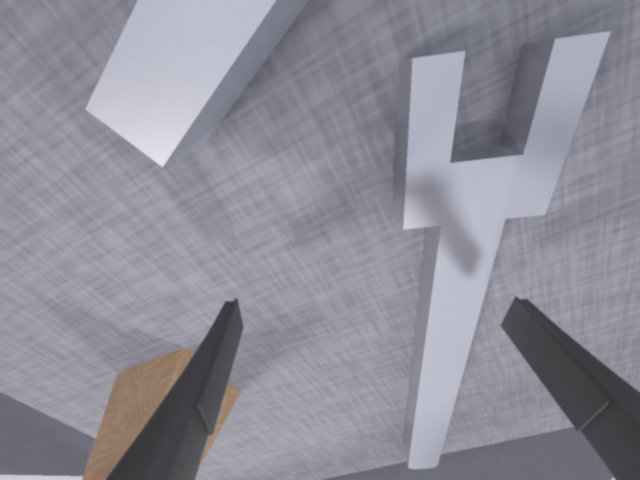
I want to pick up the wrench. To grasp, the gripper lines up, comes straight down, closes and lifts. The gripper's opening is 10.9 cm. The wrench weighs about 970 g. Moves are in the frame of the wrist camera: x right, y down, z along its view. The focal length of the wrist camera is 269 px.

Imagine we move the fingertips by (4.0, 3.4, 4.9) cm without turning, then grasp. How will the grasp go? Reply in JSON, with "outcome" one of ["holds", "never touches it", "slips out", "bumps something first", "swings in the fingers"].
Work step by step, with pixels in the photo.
Open fingertips: (333, 347) and (517, 346)
Their height above the table: 0.6 cm
Way in: clear.
The fingers overlap it by 0.8 cm from their tips.
Width at the pads: 2.5 cm
Once gripped, the pads press on it head-on.
Weight: about 970 g
Center of mass: (441, 336), 1.0 cm horizontally from the middle of where it's gripped
The pads can hold that.
Answer: {"outcome": "holds"}

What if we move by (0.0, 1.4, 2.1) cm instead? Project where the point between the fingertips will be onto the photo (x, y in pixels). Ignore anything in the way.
(365, 329)

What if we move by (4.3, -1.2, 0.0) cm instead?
(480, 281)
